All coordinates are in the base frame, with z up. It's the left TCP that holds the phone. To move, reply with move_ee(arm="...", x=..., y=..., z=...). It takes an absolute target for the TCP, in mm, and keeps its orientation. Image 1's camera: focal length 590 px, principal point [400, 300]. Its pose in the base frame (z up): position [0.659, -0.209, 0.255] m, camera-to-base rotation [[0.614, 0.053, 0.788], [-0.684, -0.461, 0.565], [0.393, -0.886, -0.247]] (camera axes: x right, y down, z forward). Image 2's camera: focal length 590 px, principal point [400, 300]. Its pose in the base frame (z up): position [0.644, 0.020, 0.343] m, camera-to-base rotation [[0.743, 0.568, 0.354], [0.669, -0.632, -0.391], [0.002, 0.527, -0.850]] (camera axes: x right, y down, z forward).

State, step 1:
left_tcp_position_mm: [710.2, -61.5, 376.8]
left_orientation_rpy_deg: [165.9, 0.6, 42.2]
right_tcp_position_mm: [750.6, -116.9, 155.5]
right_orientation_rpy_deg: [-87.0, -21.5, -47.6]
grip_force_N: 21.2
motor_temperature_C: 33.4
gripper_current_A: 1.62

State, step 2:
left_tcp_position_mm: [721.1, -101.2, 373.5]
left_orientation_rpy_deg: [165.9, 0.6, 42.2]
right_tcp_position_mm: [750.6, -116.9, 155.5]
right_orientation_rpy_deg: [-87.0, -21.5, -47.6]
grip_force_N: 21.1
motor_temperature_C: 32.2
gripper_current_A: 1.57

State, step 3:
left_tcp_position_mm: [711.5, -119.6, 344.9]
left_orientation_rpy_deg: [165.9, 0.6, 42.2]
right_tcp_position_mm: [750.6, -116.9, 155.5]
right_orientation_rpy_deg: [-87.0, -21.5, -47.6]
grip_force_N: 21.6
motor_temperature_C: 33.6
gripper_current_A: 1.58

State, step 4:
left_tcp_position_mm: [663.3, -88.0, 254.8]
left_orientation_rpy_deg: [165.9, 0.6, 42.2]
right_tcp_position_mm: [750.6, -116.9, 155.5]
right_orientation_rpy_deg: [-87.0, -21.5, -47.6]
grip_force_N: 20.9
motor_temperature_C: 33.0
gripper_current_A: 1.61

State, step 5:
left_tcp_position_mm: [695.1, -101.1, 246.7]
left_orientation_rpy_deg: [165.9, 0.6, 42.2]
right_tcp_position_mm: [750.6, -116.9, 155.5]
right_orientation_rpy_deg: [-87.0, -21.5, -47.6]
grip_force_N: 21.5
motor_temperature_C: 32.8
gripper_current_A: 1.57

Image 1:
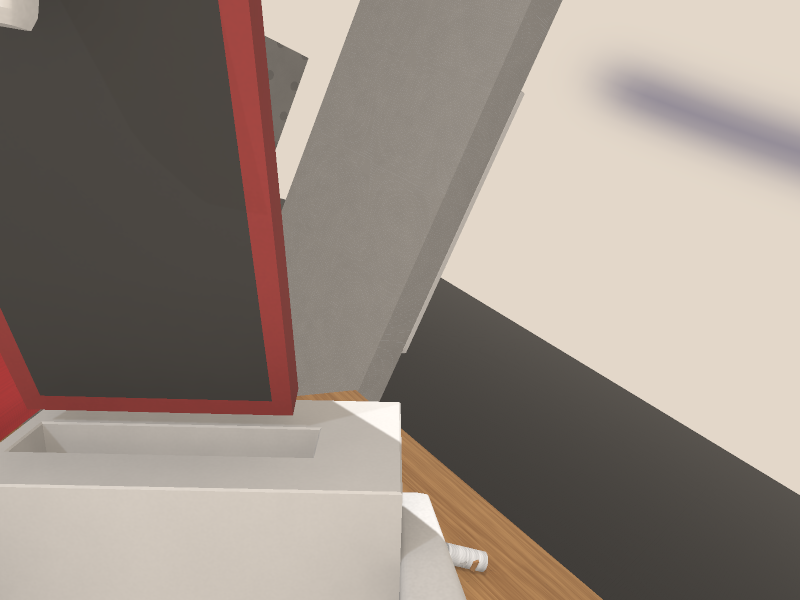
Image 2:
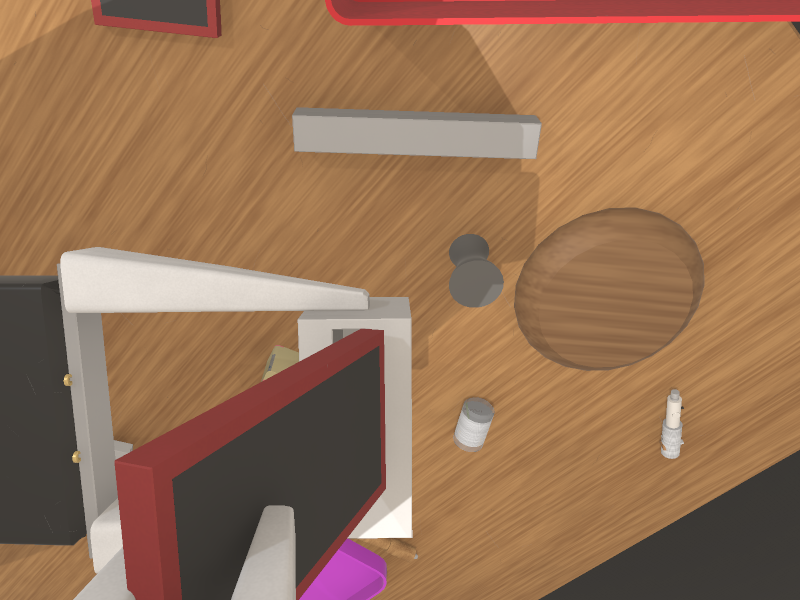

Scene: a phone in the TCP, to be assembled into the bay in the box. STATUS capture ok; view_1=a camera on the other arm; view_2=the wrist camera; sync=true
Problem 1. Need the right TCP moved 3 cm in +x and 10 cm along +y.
move_ee(arm="right", x=780.6, y=-16.9, z=155.5)
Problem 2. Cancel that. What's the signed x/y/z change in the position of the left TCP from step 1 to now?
[-15.1, -39.6, -130.1]
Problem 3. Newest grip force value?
21.5 N
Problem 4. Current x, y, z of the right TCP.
[750.6, -116.9, 155.5]
